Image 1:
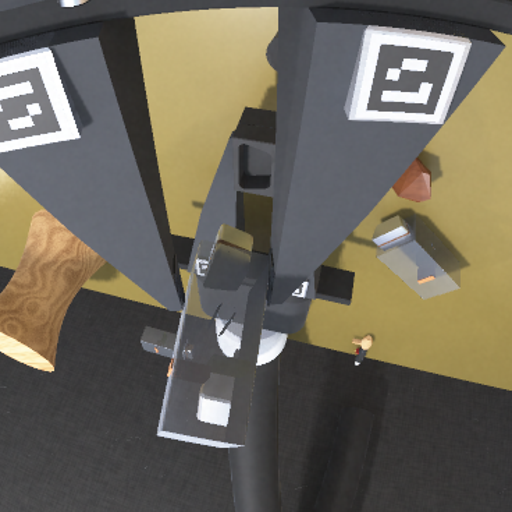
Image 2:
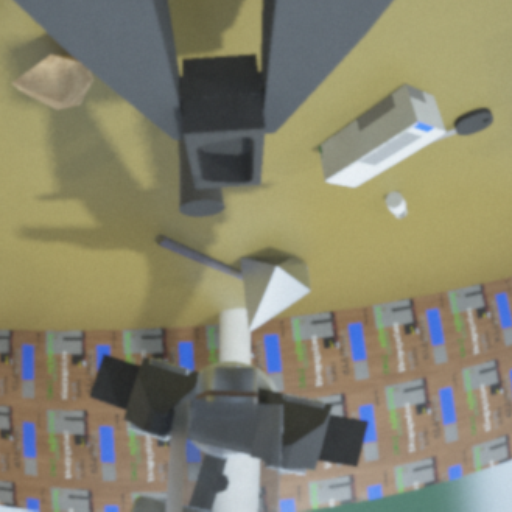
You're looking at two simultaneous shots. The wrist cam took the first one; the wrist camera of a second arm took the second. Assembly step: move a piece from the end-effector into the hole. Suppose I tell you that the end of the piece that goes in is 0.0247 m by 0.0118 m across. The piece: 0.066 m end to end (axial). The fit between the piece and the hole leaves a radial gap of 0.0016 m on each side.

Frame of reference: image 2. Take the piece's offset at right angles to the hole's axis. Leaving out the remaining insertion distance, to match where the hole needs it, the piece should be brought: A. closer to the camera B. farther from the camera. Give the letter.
A
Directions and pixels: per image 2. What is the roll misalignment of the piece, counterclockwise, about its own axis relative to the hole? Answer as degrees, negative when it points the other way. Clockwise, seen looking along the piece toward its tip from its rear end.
-15
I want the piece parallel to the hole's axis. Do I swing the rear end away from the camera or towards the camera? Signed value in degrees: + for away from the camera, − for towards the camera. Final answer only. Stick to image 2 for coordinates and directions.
6
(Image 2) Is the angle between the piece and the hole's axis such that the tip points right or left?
Right
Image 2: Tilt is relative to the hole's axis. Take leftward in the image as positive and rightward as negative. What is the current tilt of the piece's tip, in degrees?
-6°
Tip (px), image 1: [231, 244]
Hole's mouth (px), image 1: [254, 169]
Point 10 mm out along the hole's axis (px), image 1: [249, 184]
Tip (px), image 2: [224, 372]
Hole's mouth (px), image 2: [226, 163]
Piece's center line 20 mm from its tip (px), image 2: [221, 445]
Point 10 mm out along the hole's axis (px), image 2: [228, 197]
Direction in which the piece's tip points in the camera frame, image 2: [0.05, -0.81, 0.58]
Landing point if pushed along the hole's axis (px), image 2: [214, 187]
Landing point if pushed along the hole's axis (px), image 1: [264, 144]
